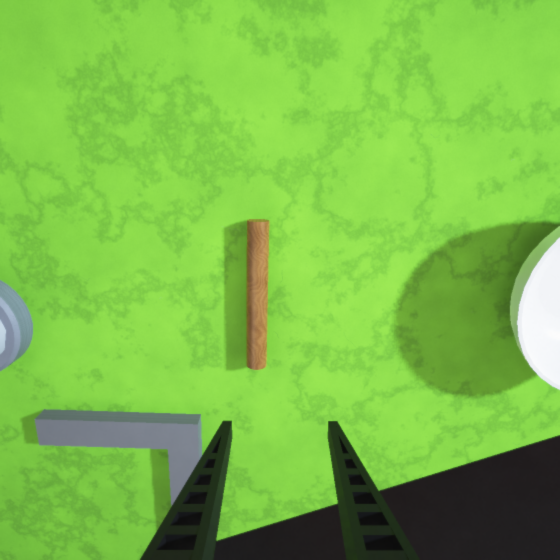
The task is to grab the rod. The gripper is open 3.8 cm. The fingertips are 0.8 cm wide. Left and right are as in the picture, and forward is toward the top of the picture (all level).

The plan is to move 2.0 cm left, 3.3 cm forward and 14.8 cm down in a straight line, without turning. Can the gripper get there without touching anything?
Yes.
